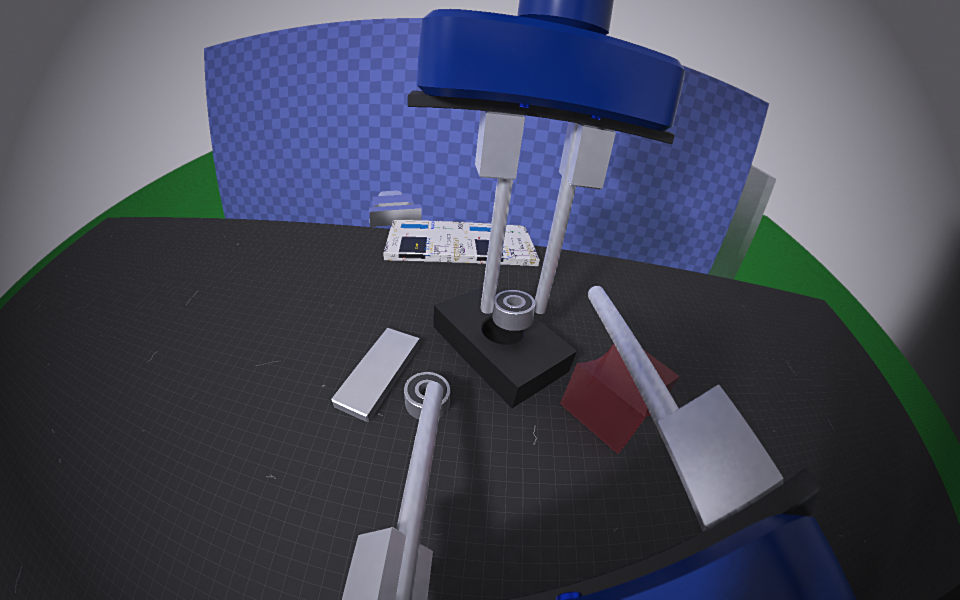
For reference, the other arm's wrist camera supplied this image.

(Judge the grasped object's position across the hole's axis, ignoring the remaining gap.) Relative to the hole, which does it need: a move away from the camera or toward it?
toward
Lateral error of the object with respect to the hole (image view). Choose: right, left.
Right
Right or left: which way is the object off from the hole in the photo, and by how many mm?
Right, 5.0 mm
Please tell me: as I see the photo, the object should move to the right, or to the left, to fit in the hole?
To the left
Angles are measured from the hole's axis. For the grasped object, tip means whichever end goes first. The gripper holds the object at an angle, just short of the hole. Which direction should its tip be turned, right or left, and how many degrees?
Left, 5 degrees
